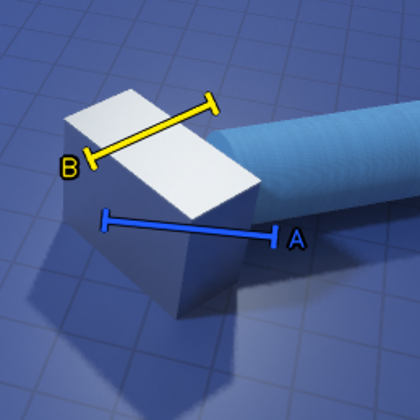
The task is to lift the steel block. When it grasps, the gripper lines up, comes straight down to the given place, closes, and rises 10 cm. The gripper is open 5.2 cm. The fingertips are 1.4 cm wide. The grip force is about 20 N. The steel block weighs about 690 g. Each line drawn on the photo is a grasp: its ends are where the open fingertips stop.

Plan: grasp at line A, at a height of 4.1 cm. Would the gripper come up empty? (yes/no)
yes
